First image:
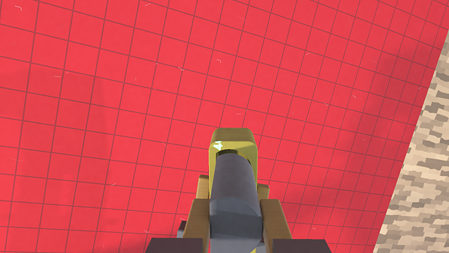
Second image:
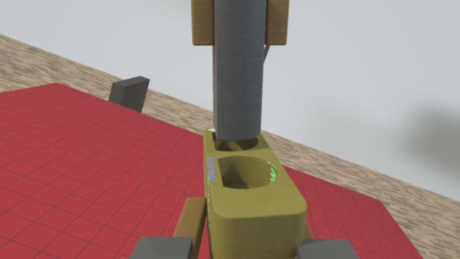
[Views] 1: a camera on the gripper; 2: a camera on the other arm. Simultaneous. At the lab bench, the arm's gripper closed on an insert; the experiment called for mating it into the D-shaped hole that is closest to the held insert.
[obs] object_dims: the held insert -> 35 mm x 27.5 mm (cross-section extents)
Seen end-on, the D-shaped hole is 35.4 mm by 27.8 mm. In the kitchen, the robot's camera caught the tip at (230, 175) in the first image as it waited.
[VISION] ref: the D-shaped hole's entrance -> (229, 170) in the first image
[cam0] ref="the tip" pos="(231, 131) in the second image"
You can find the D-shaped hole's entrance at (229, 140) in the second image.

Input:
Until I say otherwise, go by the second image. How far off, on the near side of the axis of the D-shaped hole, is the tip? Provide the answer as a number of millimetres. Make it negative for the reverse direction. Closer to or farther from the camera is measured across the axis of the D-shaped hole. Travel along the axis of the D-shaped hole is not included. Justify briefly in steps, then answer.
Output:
The second image: tip at (231, 131), D-shaped hole at (229, 140)
The first image: tip at (230, 175), D-shaped hole at (229, 170)
Let g be the gap along the axis, d the offset away from the second image's camera, and s the offset to the right in the second image
s ≈ 1.0 mm
In the second image it looks 5.3 mm out along the axis: 0.93 g + 0.36 d = 5.3
In the first image it looks 3.1 mm out along the axis: 0.35 g - 0.93 d + 0.11 s = 3.1
Solving: g = 6.1 mm, d = -0.9 mm
Answer: 0.9
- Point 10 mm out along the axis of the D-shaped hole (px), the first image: (229, 175)
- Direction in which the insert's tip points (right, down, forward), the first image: [0.02, -0.21, 0.98]
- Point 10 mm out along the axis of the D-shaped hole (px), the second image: (230, 124)
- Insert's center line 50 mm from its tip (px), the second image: (232, 45)
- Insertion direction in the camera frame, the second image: [-0.01, 0.94, 0.33]
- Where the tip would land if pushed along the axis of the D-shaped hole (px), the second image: (231, 140)
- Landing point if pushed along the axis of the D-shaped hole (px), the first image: (230, 172)
